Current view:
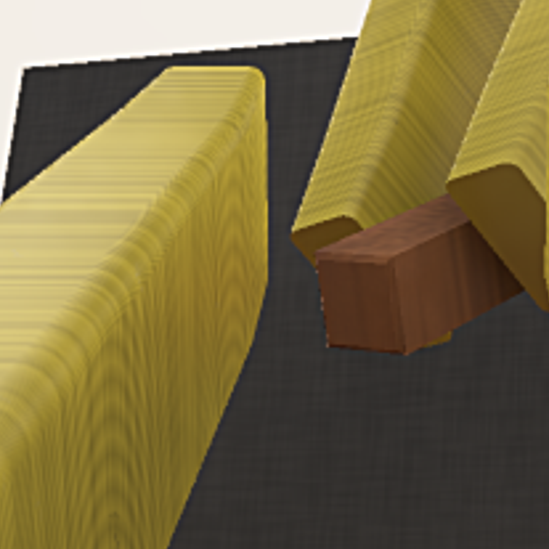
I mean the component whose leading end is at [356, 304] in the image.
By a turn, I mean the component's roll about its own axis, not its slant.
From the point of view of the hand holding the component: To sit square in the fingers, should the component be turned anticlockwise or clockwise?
clockwise
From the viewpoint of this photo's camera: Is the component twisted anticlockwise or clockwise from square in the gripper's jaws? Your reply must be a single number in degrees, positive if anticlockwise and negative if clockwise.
-15
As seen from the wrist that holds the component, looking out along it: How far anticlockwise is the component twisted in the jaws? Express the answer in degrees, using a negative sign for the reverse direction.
15
